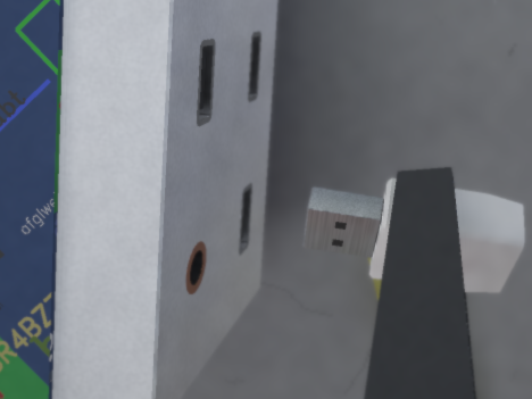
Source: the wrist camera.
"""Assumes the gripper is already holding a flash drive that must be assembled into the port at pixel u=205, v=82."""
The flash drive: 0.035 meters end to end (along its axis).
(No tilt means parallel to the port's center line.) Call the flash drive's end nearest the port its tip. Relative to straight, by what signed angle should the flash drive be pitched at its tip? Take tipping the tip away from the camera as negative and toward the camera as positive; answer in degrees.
-8°
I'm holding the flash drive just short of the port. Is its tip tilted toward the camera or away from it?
Toward the camera.
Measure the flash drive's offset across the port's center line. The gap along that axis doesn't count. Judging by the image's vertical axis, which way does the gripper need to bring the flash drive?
Up
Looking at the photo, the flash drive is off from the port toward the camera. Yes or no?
No
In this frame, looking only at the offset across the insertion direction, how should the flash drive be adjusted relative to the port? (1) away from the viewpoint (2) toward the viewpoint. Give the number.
2
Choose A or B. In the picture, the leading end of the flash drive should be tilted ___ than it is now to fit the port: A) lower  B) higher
A
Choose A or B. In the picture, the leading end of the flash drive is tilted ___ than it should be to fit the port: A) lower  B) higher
B
